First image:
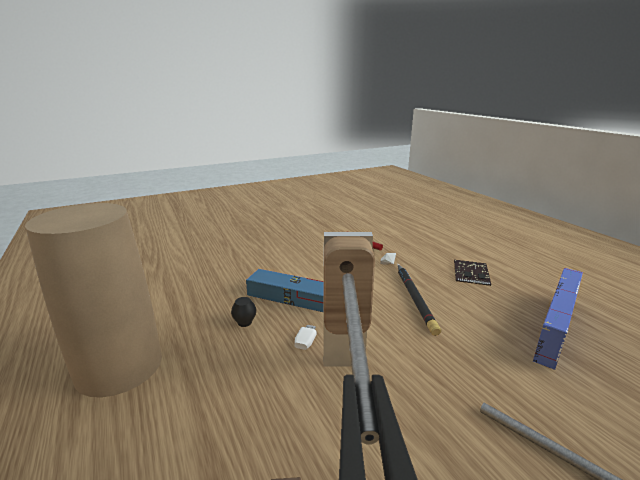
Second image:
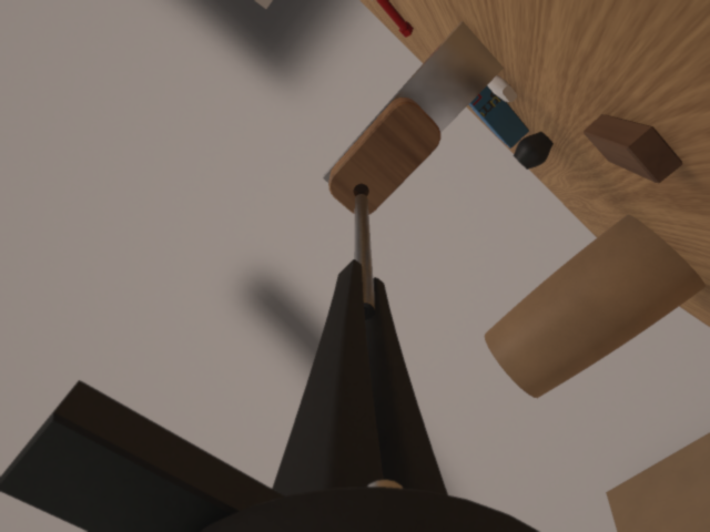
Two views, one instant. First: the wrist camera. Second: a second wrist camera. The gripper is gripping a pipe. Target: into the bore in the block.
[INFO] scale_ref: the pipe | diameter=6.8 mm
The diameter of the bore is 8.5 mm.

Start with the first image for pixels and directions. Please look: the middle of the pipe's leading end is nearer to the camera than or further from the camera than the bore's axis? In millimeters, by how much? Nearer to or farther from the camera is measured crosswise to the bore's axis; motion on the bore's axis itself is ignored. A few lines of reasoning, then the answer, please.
The first image: tip at (347, 278), bore at (346, 267)
The second image: tip at (361, 200), bore at (361, 191)
Let g be the gap along the axis, d the offset away from the first image's camera, and s the offset to the right in the first image
s ≈ -0.1 mm
In the first image it looks 6.5 mm out along the axis: 0.47 g + 0.88 d = 6.5
In the second image it looks 4.6 mm out along the axis: 0.31 g - 0.78 d - 0.55 s = 4.6
Solving: g = 14.2 mm, d = -0.2 mm
=> nearer, 0.2 mm
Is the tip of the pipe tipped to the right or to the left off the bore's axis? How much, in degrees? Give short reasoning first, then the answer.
Tip at (347, 278)
50 mm back along its center line: (355, 333)
If it were straight, that would be at (355, 333)
The difference has a component of 0.0 px to the left
At about 2.2 px/mm, that's 0.0 / 2.2 = 0.0 mm
Its tail end leans asin(0.0 / 50) = 0° that way
=> 0°
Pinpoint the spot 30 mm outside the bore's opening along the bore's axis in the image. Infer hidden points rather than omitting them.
(350, 293)
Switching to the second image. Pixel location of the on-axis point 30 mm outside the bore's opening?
(361, 210)
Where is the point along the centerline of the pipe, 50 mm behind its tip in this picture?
(362, 240)
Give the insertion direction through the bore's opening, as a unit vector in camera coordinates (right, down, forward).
[0.00, -0.45, 0.89]
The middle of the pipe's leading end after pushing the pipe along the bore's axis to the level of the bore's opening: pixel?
(361, 191)
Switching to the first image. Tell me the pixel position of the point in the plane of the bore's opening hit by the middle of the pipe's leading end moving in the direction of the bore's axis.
(346, 266)
